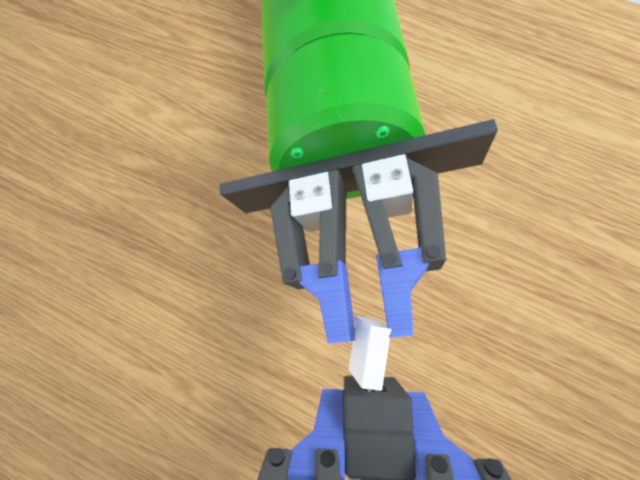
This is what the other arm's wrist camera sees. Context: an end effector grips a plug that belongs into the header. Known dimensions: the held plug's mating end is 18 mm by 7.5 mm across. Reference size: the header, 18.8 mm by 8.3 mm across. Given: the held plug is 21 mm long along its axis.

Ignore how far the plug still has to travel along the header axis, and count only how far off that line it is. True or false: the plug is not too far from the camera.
True
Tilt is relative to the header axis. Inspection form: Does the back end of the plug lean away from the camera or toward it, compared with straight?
The back end leans 6° toward the camera.
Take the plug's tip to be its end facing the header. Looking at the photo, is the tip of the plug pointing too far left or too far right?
It's pointing too far left.
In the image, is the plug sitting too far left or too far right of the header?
Left
